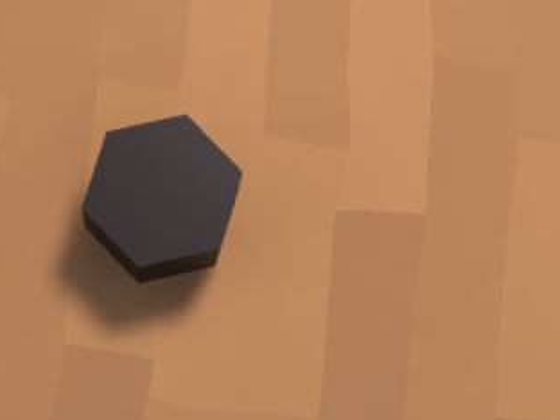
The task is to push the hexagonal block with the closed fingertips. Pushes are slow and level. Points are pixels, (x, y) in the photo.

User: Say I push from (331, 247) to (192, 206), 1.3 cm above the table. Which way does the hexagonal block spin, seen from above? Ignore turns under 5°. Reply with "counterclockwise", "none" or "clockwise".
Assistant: none
